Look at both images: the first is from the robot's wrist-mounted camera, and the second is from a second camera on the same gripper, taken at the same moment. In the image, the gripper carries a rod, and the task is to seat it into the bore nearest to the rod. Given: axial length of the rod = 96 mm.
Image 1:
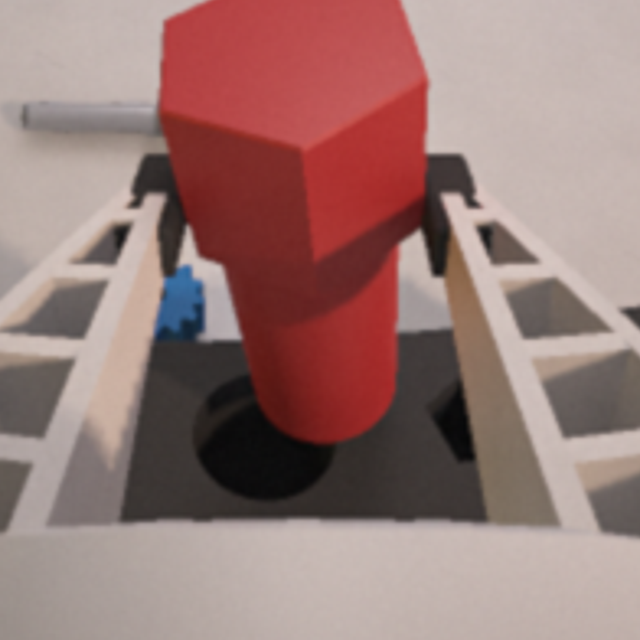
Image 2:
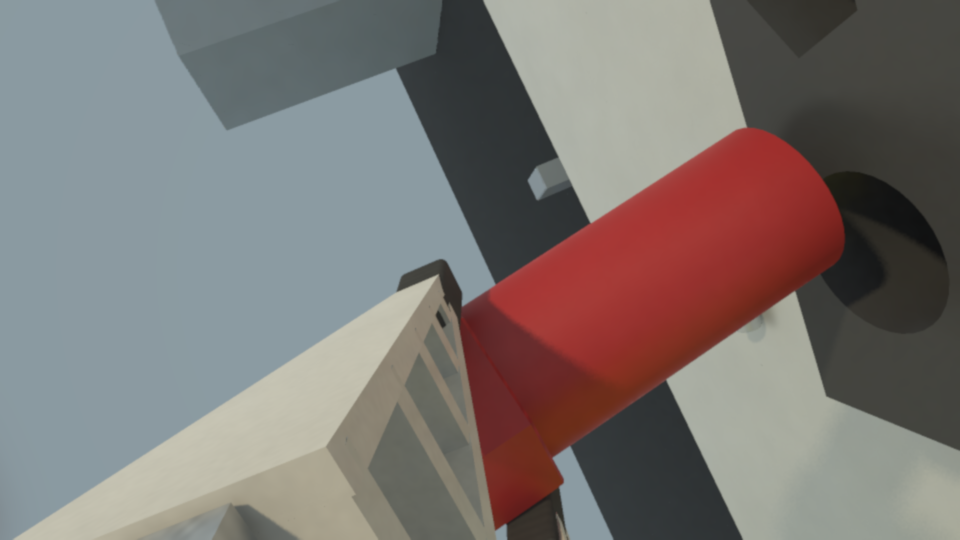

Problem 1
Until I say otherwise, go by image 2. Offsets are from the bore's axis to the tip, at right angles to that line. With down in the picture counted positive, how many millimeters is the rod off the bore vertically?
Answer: -16 mm
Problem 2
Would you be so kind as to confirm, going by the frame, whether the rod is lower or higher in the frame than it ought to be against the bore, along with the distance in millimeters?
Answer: Higher, 16 mm
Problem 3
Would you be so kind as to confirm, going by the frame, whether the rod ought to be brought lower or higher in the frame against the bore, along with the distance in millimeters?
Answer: Lower, 16 mm
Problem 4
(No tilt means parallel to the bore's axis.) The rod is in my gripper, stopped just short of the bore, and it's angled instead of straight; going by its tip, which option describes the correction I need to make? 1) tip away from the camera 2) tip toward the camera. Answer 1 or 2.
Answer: 1
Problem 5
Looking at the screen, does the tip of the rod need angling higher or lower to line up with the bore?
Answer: Lower
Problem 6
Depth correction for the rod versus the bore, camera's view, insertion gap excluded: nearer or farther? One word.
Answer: nearer
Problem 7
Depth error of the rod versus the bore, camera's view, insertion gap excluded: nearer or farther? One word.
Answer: farther
